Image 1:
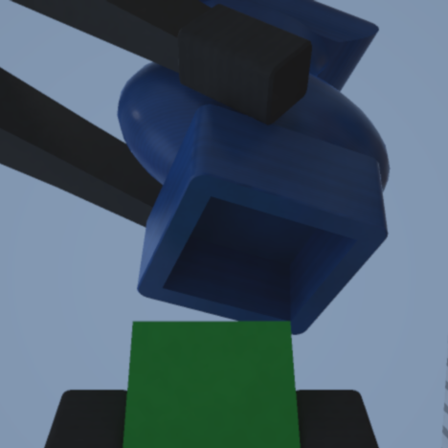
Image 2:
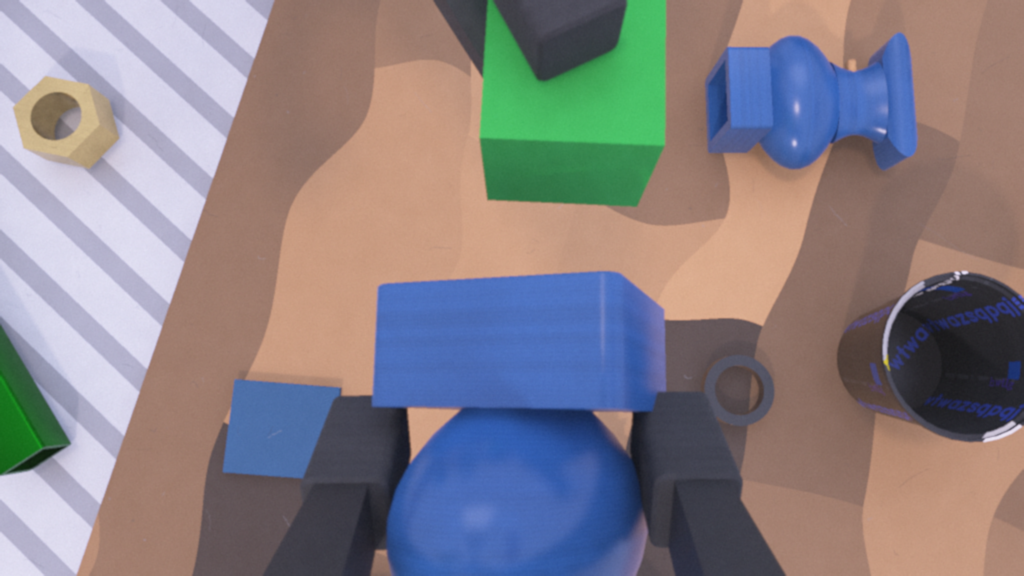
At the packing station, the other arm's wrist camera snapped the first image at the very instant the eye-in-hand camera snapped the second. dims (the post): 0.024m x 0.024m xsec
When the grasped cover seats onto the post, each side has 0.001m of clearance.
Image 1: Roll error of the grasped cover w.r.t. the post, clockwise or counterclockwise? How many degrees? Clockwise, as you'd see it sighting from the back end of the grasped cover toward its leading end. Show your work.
Across its leading end, its midline runs from [160, 239] to [343, 290]
Matched to the post, that would run from [156, 261] to [354, 269]
So it's rolled about 20° counterclockwise
So: Counterclockwise, 20°
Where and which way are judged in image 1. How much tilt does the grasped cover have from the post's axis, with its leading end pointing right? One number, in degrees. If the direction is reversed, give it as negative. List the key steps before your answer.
Leading end at [254, 265]
50 mm back along its center line: [258, 87]
If it were straight, that would be at [246, 80]
The difference has a component of 11.9 px right
At about 4.62 px/mm, that's 11.9 / 4.62 = 2.6 mm
Its back end leans asin(2.6 / 50) = 3° that way, so its leading end points left
So: -3
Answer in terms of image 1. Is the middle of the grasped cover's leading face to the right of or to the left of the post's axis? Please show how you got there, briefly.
Leading end at [254, 265], post at [211, 360]
Gap along the axis ≈ 16.6 mm
Pushed straight on, it lands at [258, 347]
Its miss has a component of 47.3 px right
Scale that way ≈ 6.12 px/mm
Offset = 47.3 / 6.12 = 7.7 mm
So: Right
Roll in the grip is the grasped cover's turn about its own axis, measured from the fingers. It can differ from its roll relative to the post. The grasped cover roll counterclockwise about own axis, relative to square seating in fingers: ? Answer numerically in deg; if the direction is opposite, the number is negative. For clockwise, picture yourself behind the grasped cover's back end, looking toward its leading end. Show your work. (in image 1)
Across its leading end, its midline runs from [160, 239] to [343, 290]
Square in the fingers, that would run from [156, 261] to [354, 269]
So it's rolled about 20° counterclockwise
So: 20
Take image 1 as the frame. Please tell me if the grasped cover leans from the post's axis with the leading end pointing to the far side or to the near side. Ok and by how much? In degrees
Near side, 2°
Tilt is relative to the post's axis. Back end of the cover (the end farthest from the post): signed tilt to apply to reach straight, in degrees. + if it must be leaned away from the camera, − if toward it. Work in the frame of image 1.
-2°
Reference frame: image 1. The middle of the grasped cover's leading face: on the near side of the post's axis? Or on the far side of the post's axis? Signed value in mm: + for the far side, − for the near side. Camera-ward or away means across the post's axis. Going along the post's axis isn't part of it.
-3.9
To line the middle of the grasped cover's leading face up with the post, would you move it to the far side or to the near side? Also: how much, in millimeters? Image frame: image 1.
Far side, 3.9 mm
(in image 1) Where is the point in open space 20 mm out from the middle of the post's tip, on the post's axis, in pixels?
[211, 264]
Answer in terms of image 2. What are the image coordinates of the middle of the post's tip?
[566, 175]
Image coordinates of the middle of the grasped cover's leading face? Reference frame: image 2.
[531, 297]
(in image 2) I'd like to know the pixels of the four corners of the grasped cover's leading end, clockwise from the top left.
[370, 283], [618, 269], [667, 309], [472, 316]
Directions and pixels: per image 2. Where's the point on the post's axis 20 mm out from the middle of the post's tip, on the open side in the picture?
[561, 311]
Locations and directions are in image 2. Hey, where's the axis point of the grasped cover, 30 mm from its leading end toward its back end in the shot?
[529, 504]
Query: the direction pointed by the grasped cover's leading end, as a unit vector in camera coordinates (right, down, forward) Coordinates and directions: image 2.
[0.02, -0.98, 0.17]
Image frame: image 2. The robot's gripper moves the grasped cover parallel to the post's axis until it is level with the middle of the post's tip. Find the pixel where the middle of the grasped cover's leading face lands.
[536, 192]
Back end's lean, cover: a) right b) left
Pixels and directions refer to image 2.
a
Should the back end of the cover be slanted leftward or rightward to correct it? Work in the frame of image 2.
It should be slanted leftward.
